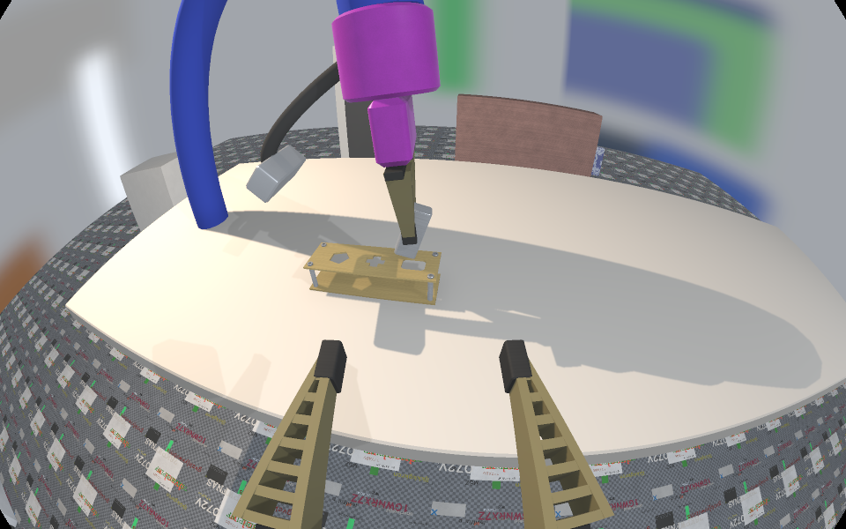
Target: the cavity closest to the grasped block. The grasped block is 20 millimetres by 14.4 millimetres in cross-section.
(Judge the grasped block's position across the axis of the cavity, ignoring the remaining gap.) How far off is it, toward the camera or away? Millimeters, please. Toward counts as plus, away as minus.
-5 mm

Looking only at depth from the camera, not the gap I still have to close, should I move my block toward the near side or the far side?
Toward the near side.

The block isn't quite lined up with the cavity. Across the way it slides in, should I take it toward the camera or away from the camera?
toward

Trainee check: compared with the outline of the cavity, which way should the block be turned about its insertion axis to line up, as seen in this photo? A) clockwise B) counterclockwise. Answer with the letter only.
A

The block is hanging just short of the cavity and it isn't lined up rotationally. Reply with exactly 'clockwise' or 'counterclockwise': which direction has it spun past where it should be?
counterclockwise

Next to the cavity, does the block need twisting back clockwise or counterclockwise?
clockwise

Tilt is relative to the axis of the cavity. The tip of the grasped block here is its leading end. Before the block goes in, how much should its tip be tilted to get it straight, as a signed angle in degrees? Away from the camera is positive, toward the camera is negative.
-3°

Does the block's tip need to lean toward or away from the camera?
It needs to lean toward the camera.

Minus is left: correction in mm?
8 mm

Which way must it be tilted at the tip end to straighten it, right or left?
right
